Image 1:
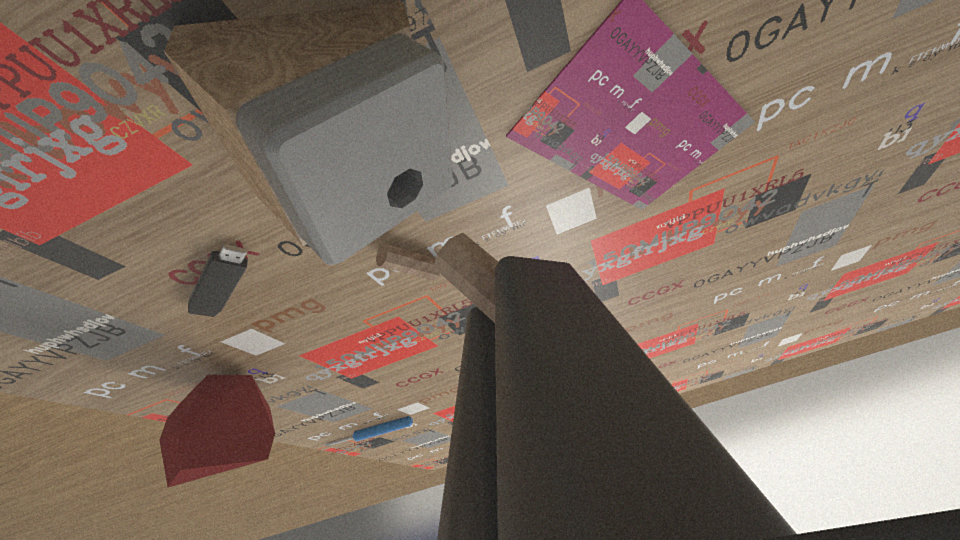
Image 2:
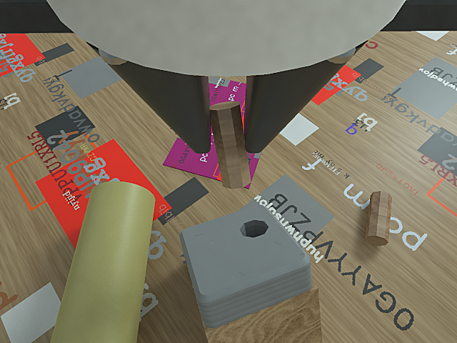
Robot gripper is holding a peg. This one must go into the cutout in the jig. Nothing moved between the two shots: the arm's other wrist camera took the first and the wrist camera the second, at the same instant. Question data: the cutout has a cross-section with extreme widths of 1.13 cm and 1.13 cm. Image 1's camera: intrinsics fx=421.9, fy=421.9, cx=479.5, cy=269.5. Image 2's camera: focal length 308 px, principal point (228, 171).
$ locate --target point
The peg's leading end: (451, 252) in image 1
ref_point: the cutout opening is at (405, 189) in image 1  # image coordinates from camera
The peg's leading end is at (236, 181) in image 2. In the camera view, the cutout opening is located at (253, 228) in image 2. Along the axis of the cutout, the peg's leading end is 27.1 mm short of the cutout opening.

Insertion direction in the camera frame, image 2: [0.18, 0.89, 0.42]
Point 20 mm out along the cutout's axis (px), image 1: (457, 230)
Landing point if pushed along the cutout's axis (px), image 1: (377, 189)
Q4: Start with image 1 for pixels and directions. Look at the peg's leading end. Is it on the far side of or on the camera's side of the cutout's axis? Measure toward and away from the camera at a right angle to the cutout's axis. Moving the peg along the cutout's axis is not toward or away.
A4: Camera's side
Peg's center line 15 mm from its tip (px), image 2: (230, 141)
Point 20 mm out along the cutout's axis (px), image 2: (246, 186)
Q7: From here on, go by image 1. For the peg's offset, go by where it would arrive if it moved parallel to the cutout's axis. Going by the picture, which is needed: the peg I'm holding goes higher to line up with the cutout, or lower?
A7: higher
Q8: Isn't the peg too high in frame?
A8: No
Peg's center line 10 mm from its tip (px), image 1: (484, 280)
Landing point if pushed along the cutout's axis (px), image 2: (248, 243)
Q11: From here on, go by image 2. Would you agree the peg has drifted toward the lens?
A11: Yes
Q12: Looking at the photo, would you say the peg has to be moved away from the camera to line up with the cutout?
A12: Yes
